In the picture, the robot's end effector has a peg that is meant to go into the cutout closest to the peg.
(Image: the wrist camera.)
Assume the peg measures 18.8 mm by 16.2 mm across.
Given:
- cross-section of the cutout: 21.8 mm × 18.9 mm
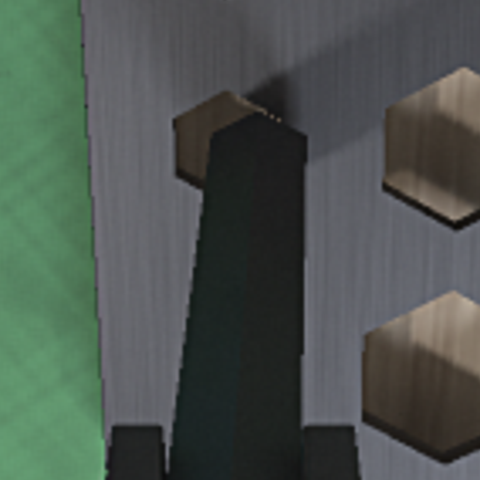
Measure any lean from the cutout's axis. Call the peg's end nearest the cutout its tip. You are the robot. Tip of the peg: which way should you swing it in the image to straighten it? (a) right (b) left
a
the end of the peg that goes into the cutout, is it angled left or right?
left
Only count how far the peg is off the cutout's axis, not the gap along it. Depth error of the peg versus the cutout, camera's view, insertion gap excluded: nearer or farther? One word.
nearer
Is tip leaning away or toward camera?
toward
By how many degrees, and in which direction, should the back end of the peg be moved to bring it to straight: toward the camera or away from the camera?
9°, toward the camera
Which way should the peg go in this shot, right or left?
It should go left.
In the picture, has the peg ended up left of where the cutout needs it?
No
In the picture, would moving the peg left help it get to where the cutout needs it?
Yes
